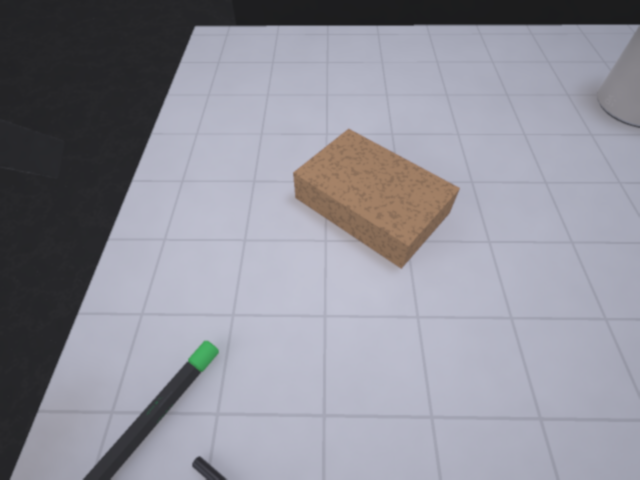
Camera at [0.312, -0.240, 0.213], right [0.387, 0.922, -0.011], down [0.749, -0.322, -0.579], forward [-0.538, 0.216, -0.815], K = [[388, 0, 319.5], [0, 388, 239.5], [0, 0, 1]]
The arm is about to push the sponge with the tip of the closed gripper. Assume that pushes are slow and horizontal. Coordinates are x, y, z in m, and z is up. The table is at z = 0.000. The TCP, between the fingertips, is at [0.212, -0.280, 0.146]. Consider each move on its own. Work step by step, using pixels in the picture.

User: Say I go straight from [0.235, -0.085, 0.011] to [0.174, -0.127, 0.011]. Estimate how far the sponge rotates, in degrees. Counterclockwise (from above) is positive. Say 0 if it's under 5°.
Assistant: Center of mass: [373, 193]
Path: [506, 255] to [397, 206]
The line of the push goes through the center of mass.
That leaves almost no lever to turn it.
Answer: 0

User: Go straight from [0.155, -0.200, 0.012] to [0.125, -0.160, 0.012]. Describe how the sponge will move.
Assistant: Center of mass: [373, 193]
Path: [288, 219] to [324, 172]
Looking along the push, its line passes 0.040 m left of the center of mass.
Pushing on the left turns it clockwise.
Answer: It slides, and turns clockwise by about 25° (seen from above).
